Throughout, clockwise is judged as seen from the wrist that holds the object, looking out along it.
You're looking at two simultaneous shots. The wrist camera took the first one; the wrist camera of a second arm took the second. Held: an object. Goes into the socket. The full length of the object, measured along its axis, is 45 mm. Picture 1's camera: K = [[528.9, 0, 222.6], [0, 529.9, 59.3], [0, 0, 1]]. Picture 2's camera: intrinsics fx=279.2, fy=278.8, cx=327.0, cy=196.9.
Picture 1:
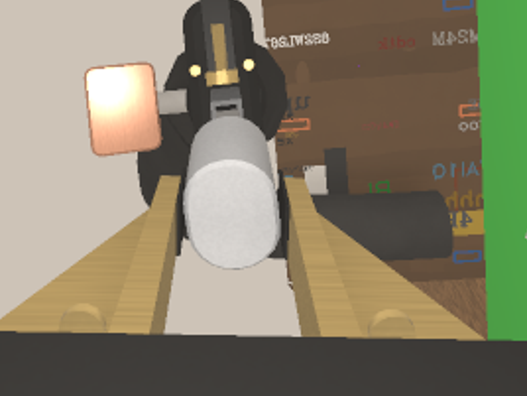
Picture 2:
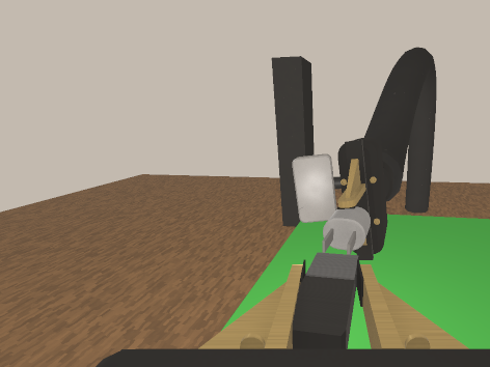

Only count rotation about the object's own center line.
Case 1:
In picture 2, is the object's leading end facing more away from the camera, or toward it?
toward

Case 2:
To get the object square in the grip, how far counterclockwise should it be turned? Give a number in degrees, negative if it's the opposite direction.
-8
